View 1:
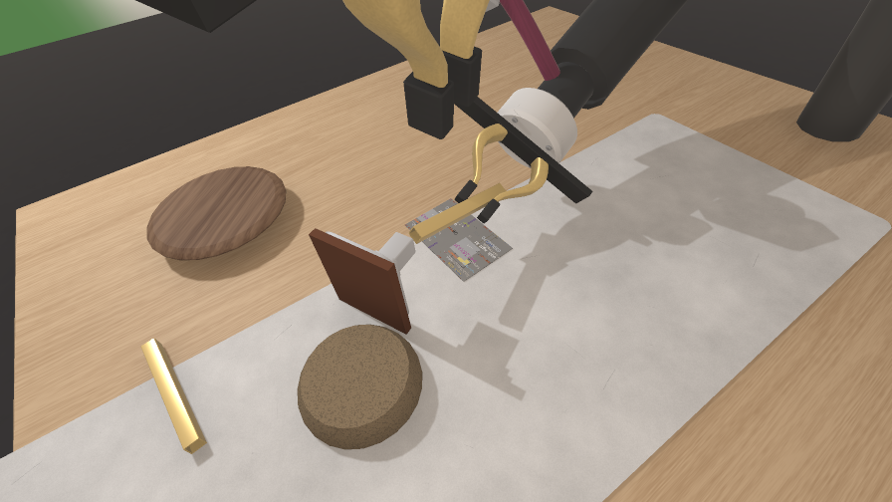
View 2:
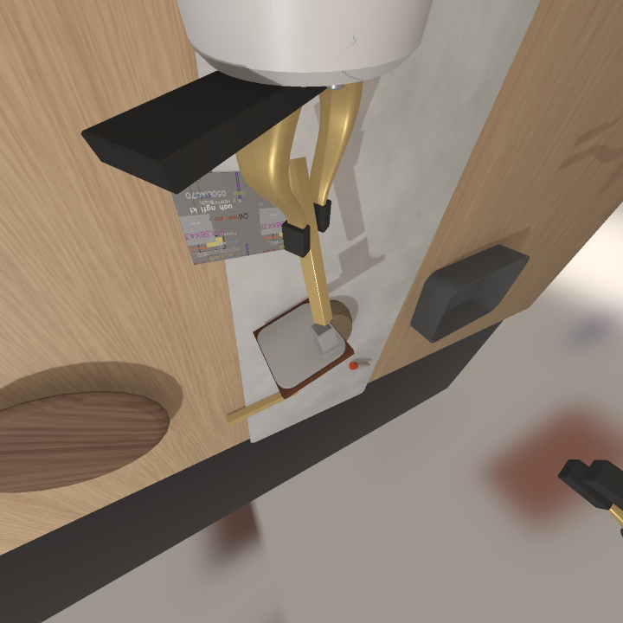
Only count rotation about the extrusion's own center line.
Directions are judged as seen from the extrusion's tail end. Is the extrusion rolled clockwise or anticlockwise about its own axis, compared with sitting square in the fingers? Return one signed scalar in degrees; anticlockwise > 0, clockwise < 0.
1
